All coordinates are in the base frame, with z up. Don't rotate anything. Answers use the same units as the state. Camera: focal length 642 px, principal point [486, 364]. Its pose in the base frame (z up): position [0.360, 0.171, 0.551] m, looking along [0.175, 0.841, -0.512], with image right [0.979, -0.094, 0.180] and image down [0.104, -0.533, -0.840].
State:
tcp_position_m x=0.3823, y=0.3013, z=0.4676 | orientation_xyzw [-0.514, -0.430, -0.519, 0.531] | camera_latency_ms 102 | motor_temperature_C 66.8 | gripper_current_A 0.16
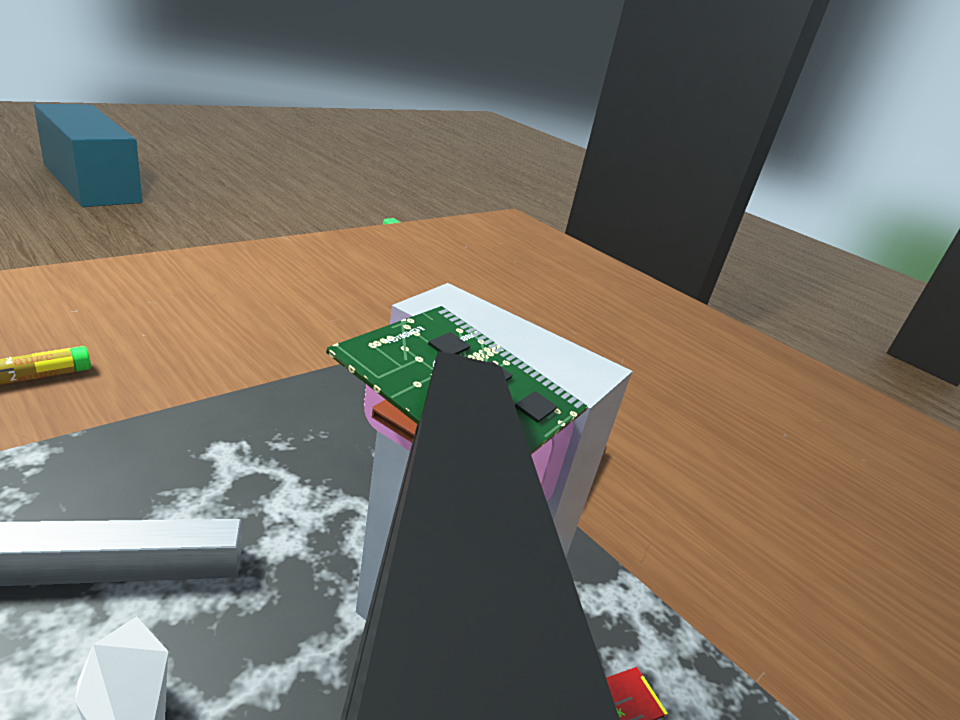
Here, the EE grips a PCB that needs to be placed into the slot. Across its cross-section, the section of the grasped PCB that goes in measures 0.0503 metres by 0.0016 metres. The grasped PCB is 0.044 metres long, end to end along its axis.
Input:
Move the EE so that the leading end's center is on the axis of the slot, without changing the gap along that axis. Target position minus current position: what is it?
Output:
x=-0.0157, y=0.0134, z=-0.0470

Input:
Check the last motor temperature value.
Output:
66.8 C
